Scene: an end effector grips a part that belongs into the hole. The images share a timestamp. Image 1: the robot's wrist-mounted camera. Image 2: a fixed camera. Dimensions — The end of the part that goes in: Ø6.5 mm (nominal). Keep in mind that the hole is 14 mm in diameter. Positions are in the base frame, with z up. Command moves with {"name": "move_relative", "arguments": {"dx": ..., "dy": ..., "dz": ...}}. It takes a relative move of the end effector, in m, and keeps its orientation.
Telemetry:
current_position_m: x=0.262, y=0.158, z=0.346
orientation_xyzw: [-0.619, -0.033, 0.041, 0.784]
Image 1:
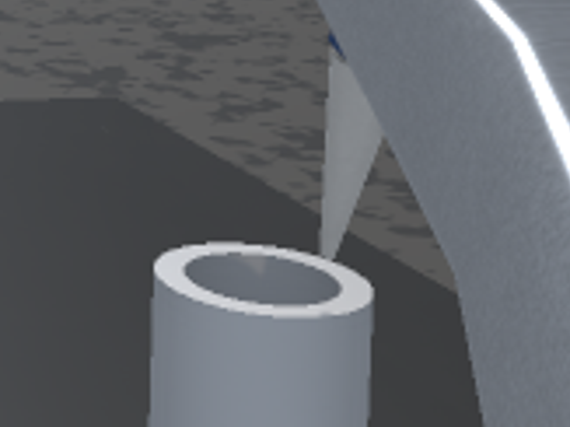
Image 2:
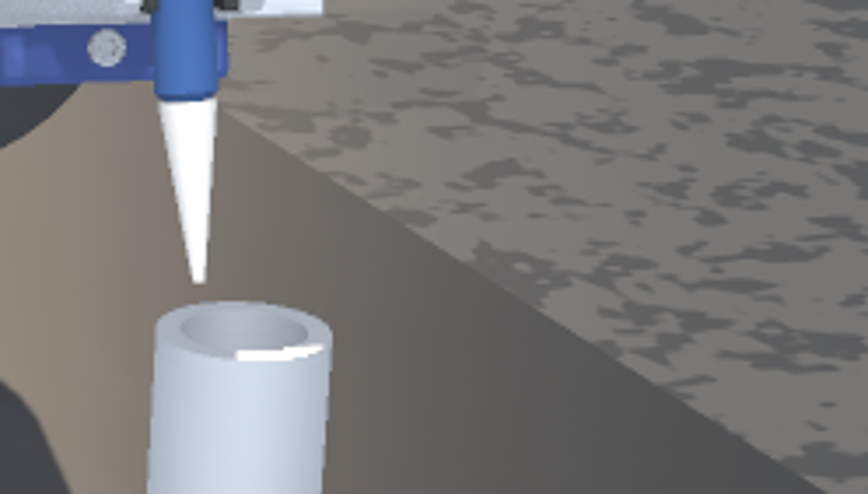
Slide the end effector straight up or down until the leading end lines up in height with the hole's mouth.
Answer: {"name": "move_relative", "arguments": {"dx": 0.000, "dy": 0.000, "dz": -0.004}}
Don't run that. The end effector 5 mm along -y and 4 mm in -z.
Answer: {"name": "move_relative", "arguments": {"dx": 0.000, "dy": -0.005, "dz": -0.004}}
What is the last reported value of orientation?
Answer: [-0.619, -0.033, 0.041, 0.784]
